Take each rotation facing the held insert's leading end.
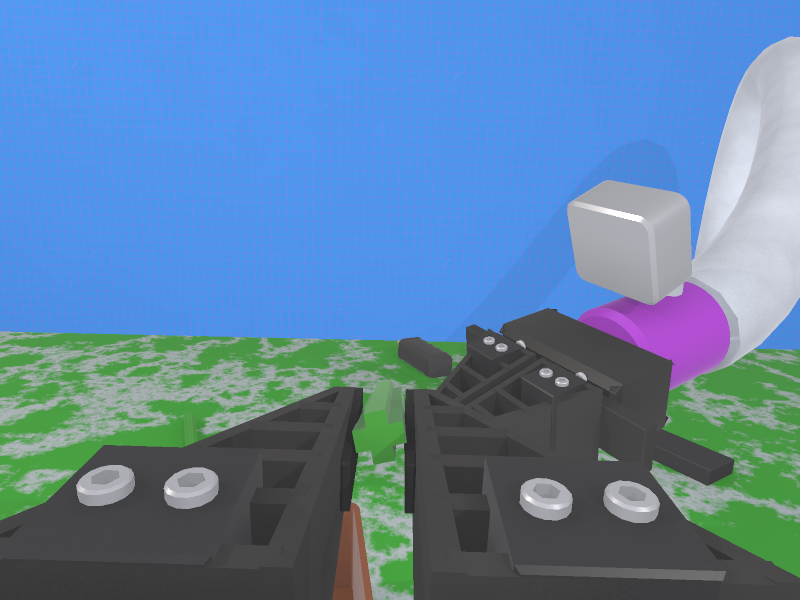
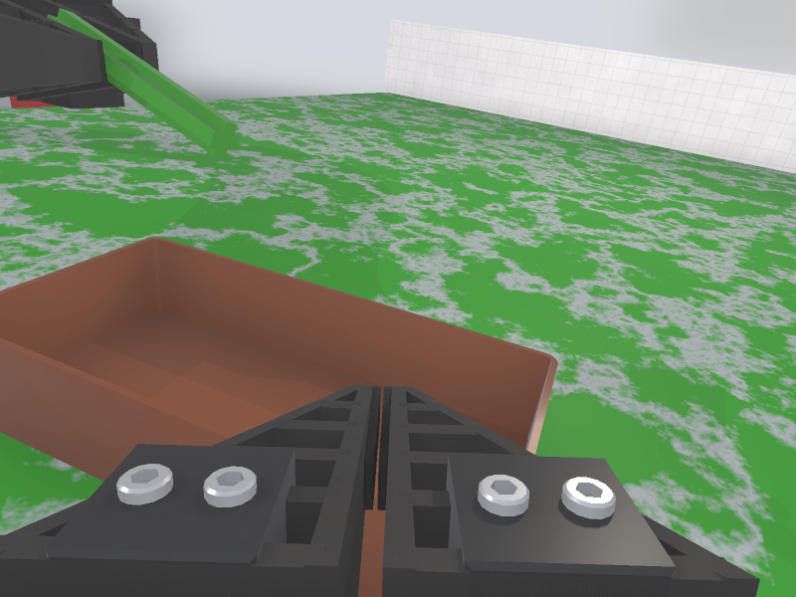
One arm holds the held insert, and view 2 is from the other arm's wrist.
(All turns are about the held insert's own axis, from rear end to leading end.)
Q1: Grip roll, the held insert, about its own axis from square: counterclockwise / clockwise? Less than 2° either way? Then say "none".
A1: Clockwise

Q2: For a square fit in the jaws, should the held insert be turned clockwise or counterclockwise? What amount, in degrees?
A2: 13° counterclockwise
